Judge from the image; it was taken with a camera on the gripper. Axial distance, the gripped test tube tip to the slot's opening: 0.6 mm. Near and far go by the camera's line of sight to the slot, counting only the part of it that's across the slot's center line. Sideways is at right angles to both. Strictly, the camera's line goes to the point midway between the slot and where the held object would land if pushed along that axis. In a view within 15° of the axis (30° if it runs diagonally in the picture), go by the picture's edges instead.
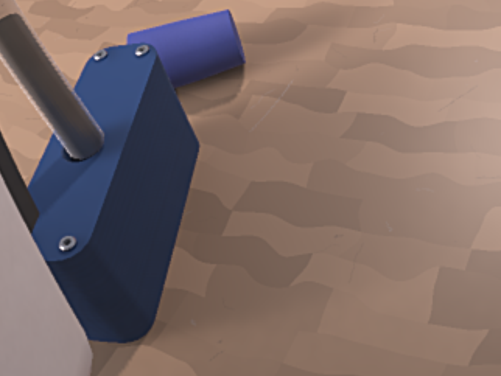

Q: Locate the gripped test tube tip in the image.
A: x=88, y=145
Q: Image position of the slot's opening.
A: x=81, y=146
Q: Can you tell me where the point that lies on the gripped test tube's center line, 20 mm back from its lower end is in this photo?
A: x=54, y=99
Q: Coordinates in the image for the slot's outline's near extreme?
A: x=88, y=157
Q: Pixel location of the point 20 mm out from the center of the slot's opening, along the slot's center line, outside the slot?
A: x=53, y=99
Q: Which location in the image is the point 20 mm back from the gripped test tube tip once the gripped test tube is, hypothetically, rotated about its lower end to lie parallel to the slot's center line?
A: x=60, y=98
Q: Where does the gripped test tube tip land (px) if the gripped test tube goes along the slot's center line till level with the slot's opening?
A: x=88, y=146
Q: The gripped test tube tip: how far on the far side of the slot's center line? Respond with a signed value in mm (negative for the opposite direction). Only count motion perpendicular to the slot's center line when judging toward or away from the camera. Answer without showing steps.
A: -2.1
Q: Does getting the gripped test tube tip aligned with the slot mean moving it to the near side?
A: No
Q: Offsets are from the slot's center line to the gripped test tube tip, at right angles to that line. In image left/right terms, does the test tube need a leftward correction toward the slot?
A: Yes
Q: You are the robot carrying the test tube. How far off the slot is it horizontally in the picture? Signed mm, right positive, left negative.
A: +1.8 mm
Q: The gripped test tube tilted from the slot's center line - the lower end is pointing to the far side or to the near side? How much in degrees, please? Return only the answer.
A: Near side, 3°
